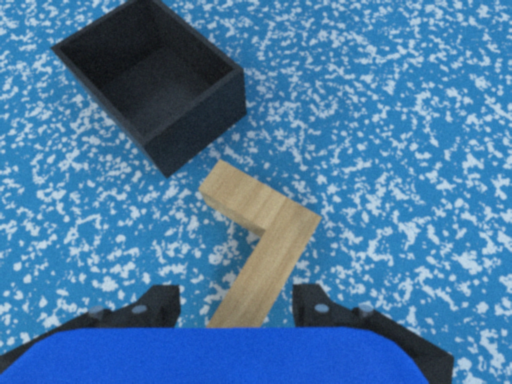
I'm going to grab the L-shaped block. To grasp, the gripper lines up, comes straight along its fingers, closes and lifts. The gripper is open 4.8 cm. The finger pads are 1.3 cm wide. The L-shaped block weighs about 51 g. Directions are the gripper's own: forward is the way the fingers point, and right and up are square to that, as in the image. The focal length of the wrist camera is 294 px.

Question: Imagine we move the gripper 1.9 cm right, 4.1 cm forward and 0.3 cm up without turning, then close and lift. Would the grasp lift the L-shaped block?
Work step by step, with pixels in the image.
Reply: Open fingertips: (233, 254) and (318, 254)
Their height above the table: 1.7 cm
Way in: clear.
The fingers overlap it by 1.7 cm from their tips.
Width at the pads: 3.6 cm
Once gripped, the pads press on it head-on.
Weight: about 51 g
Center of mass: (255, 251)
The pads can hold that.
Answer: Yes.
